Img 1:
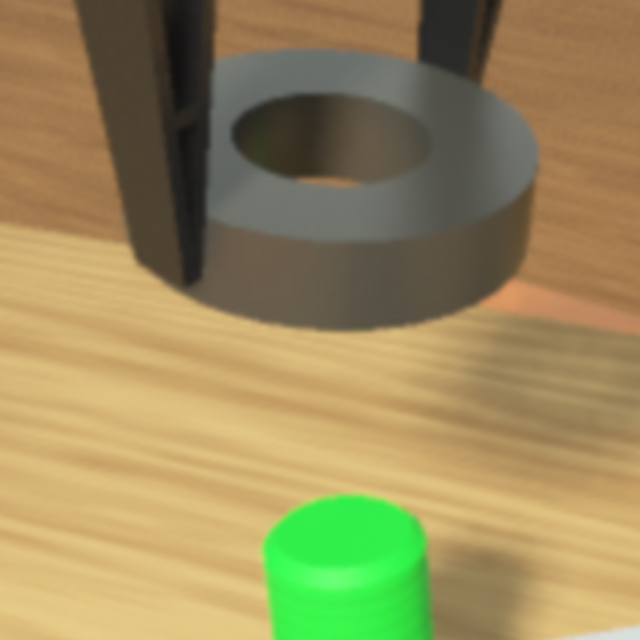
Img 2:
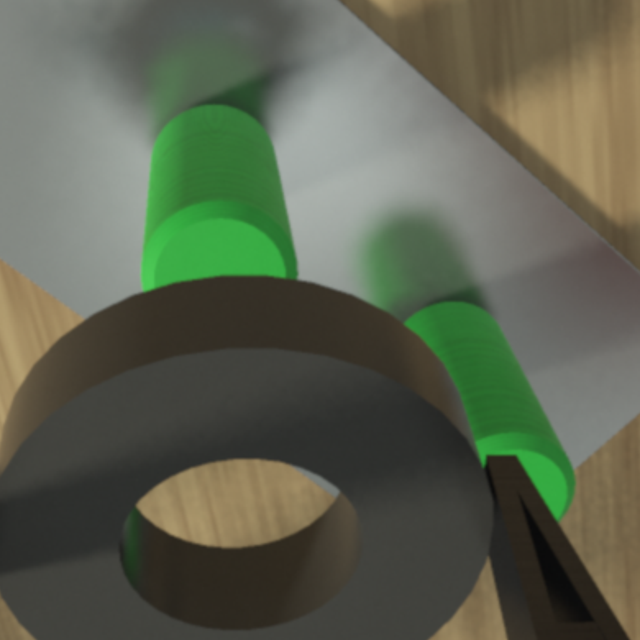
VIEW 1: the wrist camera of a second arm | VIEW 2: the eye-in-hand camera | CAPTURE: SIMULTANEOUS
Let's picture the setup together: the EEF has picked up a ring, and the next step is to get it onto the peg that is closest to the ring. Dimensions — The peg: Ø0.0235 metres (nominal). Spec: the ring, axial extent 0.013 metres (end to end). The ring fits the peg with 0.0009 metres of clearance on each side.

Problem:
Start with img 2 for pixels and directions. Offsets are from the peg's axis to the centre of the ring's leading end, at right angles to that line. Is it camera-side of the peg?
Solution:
No.
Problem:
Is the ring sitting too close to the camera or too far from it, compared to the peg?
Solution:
Too far
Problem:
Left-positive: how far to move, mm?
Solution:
1 mm
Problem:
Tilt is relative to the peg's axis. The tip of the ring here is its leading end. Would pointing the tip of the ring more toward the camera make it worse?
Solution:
Yes
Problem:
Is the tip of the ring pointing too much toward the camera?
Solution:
Yes
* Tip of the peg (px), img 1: [343, 530]
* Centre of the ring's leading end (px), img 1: [327, 224]
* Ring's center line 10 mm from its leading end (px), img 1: [330, 155]
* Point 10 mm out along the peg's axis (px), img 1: [337, 470]
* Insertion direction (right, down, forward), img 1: [0.06, 0.85, 0.53]
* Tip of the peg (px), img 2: [220, 280]
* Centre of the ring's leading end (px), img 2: [235, 468]
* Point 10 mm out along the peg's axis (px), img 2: [221, 309]
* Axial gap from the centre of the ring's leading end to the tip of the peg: 47 mm
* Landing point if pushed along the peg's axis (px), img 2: [224, 290]
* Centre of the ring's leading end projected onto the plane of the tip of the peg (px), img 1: [355, 531]
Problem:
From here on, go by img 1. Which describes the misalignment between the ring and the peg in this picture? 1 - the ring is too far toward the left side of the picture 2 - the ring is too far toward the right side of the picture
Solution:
2
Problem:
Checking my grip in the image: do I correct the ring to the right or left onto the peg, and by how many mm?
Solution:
Left, 2 mm
